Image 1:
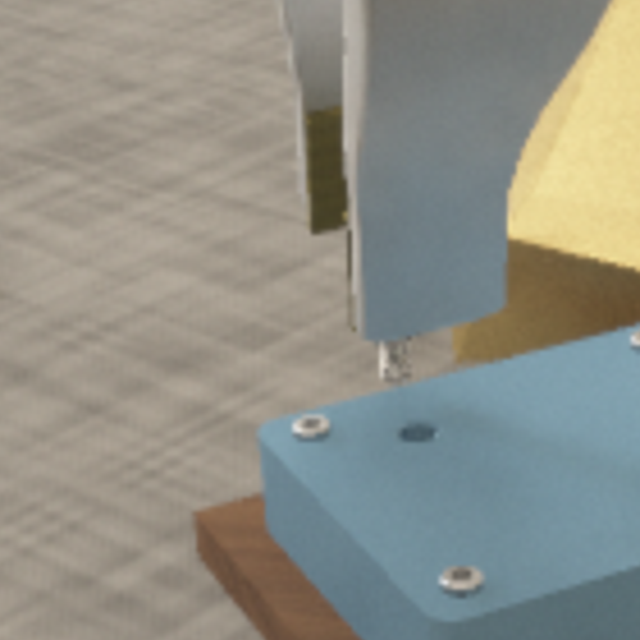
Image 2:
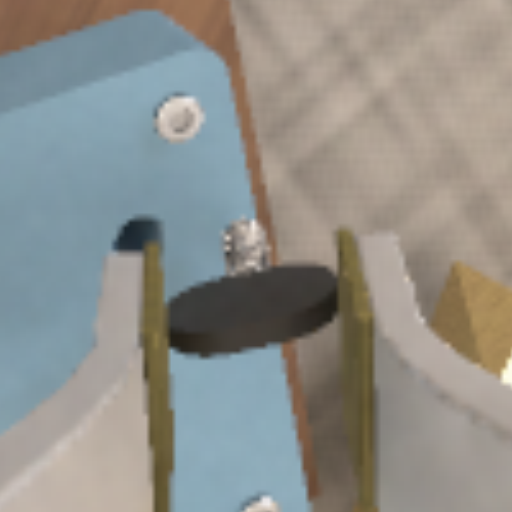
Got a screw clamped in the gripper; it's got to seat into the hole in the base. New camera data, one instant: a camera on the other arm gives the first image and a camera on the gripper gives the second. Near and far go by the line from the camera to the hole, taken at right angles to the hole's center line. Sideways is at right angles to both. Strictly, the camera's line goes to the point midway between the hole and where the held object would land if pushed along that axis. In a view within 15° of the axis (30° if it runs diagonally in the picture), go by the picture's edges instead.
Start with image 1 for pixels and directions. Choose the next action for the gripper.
Swing the screw's rear end 21.8° away from the camera, pivoting on its tip. Shift the screw 2.2 mm right and 8.2 mm toward the camera. Then guide it straight in.
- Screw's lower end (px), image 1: (395, 372)
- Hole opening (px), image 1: (418, 431)
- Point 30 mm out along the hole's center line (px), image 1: (405, 176)
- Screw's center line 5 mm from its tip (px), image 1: (395, 342)
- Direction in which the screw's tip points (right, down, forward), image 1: [-0.05, 0.57, 0.82]
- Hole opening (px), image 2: (140, 241)
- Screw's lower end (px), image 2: (244, 238)
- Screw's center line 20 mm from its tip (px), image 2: (253, 334)
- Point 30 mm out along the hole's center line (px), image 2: (283, 399)
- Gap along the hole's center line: 3.4 mm
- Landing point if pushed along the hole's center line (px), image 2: (229, 223)
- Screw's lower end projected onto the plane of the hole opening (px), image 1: (397, 398)
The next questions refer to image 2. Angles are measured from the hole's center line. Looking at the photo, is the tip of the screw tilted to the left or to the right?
To the right.
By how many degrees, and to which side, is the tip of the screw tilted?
14.7° to the right
